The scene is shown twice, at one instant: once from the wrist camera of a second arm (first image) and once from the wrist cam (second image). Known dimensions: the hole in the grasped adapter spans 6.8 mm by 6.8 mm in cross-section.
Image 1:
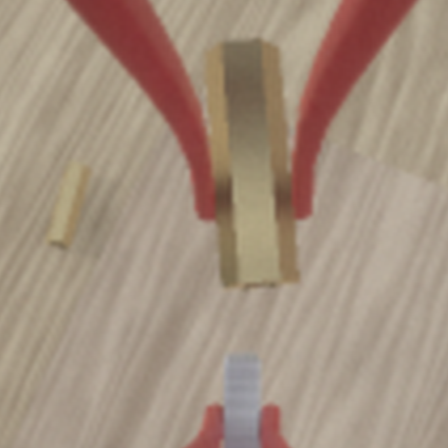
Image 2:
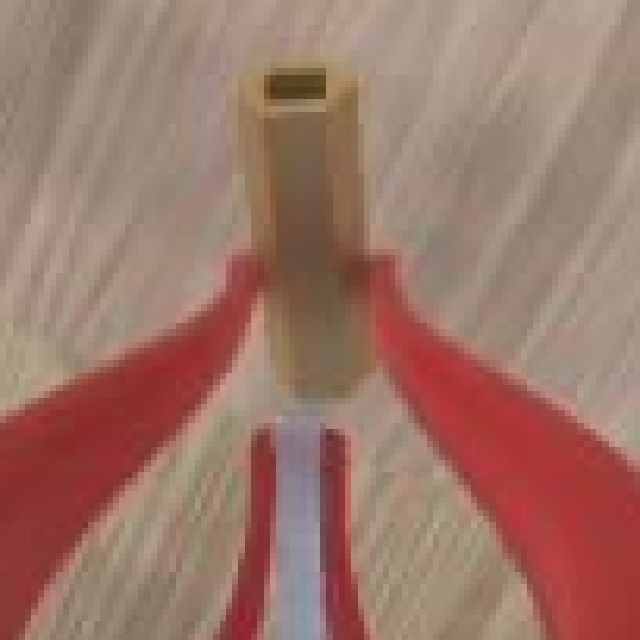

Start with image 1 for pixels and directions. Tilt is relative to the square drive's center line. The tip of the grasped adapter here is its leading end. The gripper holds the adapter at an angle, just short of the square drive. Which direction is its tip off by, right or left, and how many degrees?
Right, 4.7 degrees

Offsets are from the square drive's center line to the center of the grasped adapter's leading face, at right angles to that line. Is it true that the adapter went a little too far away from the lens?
No

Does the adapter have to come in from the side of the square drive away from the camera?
No

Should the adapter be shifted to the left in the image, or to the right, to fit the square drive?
It should be shifted to the left.

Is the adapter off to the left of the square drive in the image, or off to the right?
It's off to the right.
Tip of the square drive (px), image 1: (242, 353)
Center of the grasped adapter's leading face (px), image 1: (260, 286)
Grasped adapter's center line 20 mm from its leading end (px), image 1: (251, 170)
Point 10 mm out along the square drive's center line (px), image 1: (242, 296)
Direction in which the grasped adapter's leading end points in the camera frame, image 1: [0.08, 1.00, 0.00]
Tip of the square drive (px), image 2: (298, 408)
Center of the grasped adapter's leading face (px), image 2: (322, 371)
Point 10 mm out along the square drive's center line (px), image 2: (298, 351)
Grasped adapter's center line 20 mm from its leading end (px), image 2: (310, 245)
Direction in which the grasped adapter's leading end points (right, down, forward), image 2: [0.05, 0.83, 0.55]
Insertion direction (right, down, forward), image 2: [-0.03, 0.85, 0.52]
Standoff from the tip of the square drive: 11.3 mm
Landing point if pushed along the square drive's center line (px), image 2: (322, 436)
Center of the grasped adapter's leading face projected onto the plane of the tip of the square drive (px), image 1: (260, 352)
